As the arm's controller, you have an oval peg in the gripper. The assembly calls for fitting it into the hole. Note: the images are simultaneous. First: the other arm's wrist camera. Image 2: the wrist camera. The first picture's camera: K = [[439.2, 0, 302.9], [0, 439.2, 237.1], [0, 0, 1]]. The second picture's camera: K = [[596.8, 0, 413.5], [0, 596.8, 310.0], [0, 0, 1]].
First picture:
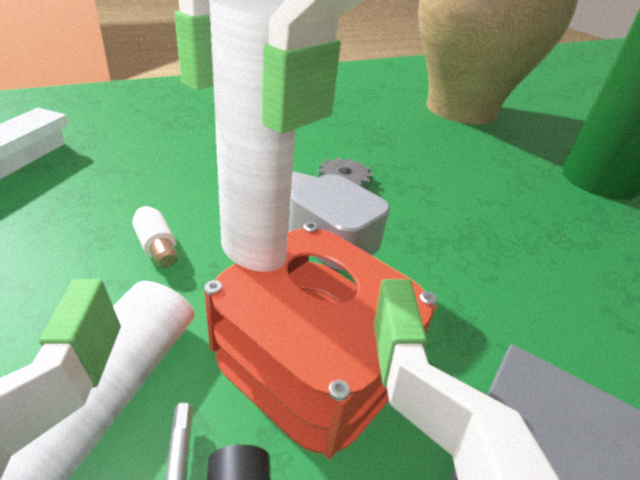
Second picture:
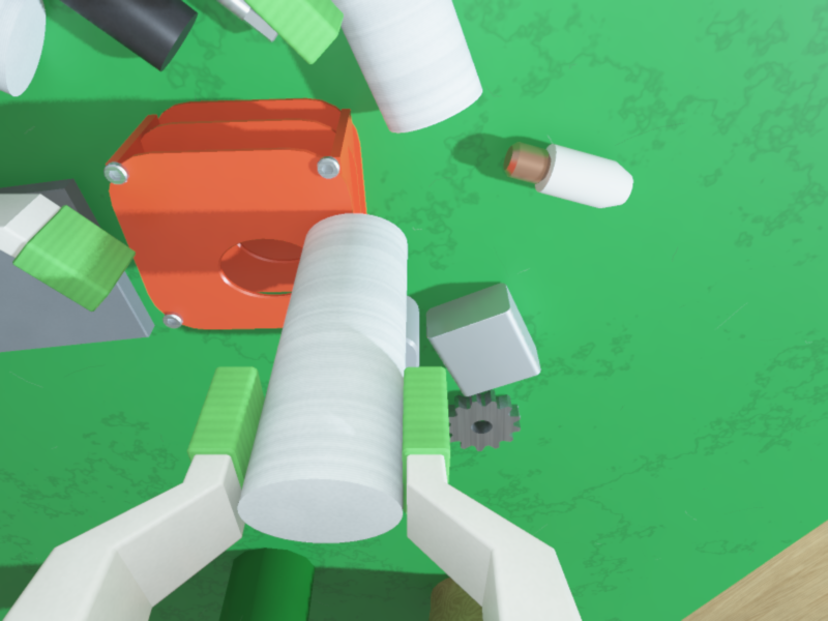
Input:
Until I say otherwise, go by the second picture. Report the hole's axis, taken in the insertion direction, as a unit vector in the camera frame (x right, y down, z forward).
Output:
[0.00, -0.64, 0.76]
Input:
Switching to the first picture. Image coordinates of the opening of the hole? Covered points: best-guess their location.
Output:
(322, 275)
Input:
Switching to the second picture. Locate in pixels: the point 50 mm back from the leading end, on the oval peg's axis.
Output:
(341, 355)
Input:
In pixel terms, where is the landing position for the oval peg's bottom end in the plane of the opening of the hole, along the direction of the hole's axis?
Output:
(356, 241)
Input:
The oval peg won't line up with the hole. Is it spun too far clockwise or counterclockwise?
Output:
It's spun 2° too far clockwise.
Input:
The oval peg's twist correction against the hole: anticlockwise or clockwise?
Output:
The twist correction is anticlockwise.
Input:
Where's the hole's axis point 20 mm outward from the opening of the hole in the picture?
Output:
(257, 308)
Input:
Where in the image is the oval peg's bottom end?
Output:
(356, 245)
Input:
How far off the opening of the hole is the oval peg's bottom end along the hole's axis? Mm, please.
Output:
2.1 mm
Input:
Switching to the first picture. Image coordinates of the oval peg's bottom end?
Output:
(253, 248)
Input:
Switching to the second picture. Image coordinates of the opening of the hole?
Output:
(269, 270)
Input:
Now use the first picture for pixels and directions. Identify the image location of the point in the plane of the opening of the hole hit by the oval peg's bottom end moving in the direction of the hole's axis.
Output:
(253, 252)
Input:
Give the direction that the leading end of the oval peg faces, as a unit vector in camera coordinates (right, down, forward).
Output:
[-0.08, 0.78, 0.62]
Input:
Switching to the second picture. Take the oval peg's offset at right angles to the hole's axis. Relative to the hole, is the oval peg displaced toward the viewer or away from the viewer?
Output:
Toward the viewer
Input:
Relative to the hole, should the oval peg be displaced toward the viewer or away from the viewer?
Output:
Away from the viewer
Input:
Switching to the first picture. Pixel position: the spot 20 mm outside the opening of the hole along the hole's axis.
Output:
(327, 238)
